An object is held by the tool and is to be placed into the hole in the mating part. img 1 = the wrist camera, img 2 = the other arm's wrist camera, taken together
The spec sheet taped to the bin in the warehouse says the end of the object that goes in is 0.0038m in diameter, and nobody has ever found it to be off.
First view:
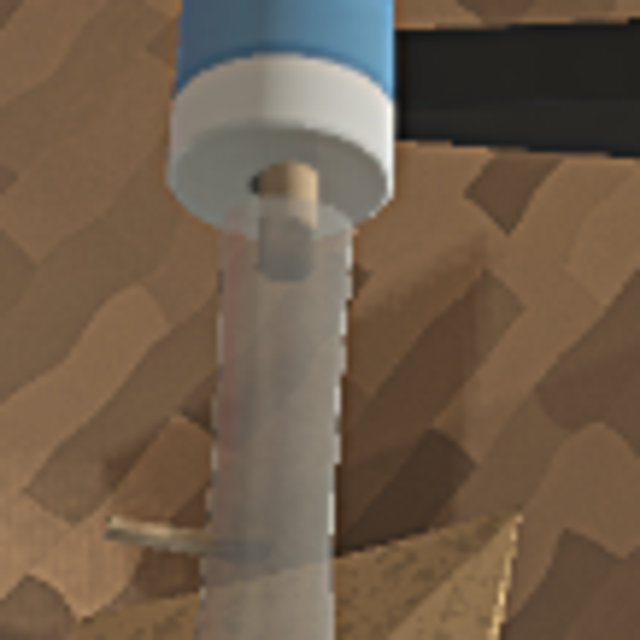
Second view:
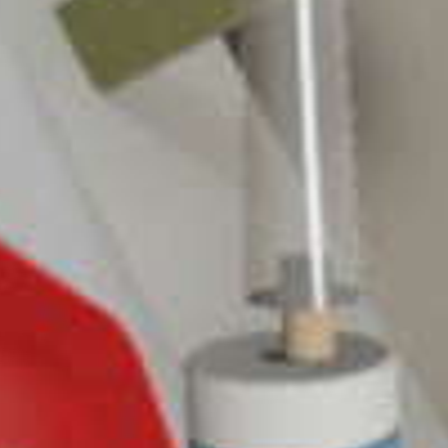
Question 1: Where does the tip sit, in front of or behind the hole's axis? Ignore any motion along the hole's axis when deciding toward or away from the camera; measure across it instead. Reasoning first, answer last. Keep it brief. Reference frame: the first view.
The first view: tip at [290, 176], hole at [280, 184]
The second view: tip at [309, 353], hole at [288, 355]
Let g be the gap along the axis, d the offset away from the first view's camera, and s the offset to the right in the first view
s ≈ 0.7 mm
In the first view it looks -0.6 mm out along the axis: 0.84 g + 0.54 d = -0.6
In the second view it looks 1.5 mm across the axis (right is positive): -0.98 d + 0.19 s = 1.5
Solving: g = 0.2 mm, d = -1.4 mm
Answer: In front

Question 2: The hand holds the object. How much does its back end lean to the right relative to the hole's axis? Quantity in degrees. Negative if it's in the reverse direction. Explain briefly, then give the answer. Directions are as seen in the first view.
Tip at [290, 176]
30 mm back along its center line: [267, 570]
If it were straight, that would be at [271, 571]
The difference has a component of 4.0 px to the left
At about 16.52 px/mm, that's 4.0 / 16.52 = 0.2 mm
Its back end leans asin(0.2 / 30) = 0° that way
Answer: 0

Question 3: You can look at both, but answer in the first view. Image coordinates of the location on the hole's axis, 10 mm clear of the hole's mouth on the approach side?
[274, 306]

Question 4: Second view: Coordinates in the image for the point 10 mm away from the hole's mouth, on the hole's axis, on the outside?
[281, 229]

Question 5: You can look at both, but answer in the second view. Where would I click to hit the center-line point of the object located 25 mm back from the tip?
[293, 31]

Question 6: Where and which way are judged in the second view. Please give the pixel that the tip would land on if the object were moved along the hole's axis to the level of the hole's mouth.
[309, 355]

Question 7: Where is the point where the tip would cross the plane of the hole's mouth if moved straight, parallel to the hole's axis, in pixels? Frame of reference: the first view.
[290, 174]

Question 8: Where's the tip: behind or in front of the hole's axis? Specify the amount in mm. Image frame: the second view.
In front, 0.4 mm
